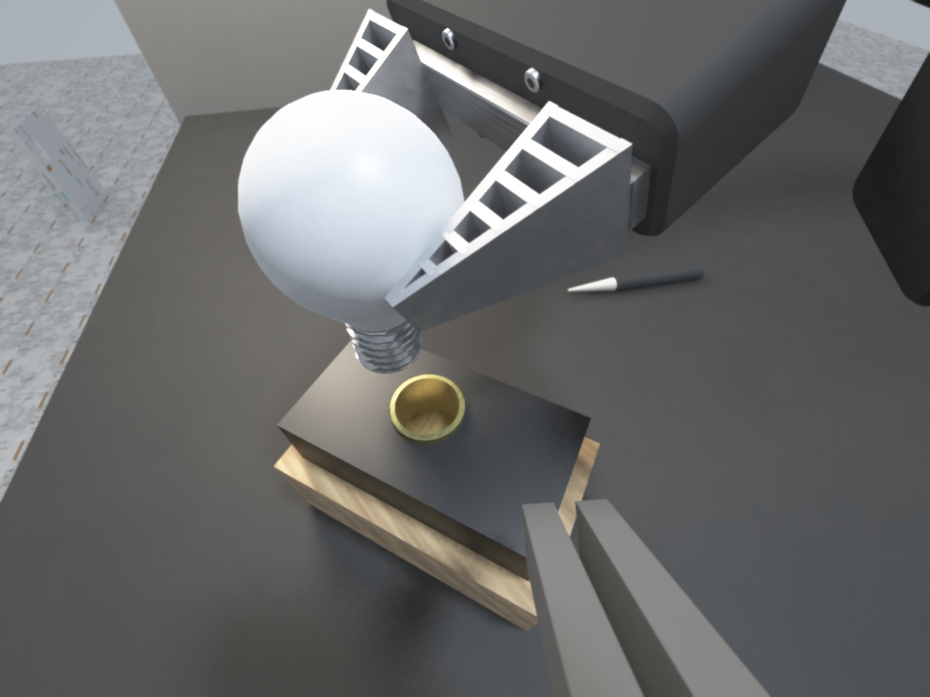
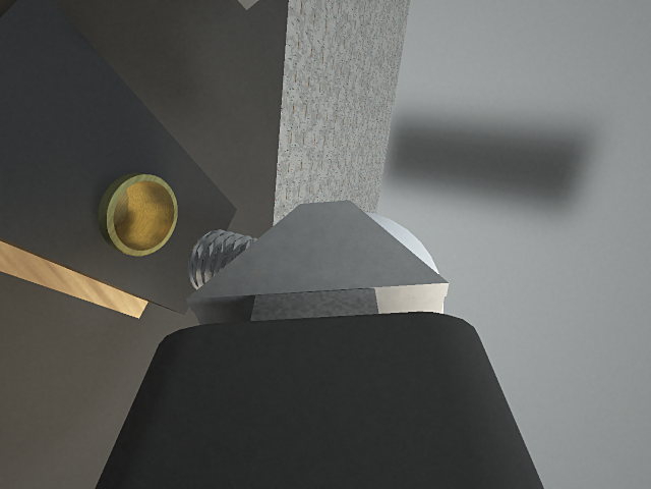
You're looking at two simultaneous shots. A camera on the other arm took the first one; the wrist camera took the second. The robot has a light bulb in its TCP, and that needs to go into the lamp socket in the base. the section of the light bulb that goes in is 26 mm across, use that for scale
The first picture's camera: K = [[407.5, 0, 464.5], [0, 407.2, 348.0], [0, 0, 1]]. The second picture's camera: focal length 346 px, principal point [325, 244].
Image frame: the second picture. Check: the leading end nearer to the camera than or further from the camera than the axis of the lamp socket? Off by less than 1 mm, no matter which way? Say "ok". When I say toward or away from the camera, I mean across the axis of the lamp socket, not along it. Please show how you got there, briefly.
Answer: The second picture: leading end at [210, 260], lamp socket at [146, 216]
The first picture: leading end at [389, 348], lamp socket at [427, 404]
Let g be the gap along the axis, d the offset away from the second picture's camera, and s the offset downward in the second picture
s ≈ 10.0 mm
In the second picture it looks 25.7 mm out along the axis: 0.67 g + 0.74 d - 0.04 s = 25.7
In the first picture it looks -10.9 mm across the axis (right is positive): -0.92 d + 0.39 s = -10.9
Solving: g = 21.2 mm, d = 16.1 mm
Answer: further
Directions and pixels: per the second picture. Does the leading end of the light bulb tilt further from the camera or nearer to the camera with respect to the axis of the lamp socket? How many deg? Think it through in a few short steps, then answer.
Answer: If it were straight, the light bulb would be seen about 53° from end-on
It's seen about 51° from end-on
Its rear end leans 53 - 51 = 2° nearer to the camera, so its leading end points further from the camera
Answer: 2 degrees further
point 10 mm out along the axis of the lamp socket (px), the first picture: [425, 391]
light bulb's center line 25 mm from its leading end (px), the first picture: [379, 303]
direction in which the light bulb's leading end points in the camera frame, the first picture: [-0.01, 0.60, 0.80]
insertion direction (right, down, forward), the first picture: [0.01, 0.62, 0.78]
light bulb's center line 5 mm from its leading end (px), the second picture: [220, 263]
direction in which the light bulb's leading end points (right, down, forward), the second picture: [-0.91, -0.19, 0.37]
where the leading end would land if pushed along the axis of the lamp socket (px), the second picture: [169, 248]
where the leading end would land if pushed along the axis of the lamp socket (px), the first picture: [397, 378]
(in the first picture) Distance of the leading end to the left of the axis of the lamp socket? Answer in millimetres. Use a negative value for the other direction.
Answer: 10.0
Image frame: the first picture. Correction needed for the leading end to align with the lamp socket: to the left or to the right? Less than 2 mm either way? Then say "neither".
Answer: right
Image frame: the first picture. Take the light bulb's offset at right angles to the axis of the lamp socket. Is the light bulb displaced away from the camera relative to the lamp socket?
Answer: Yes
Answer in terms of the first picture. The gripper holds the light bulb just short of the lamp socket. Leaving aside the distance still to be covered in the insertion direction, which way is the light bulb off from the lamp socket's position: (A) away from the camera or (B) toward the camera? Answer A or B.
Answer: A
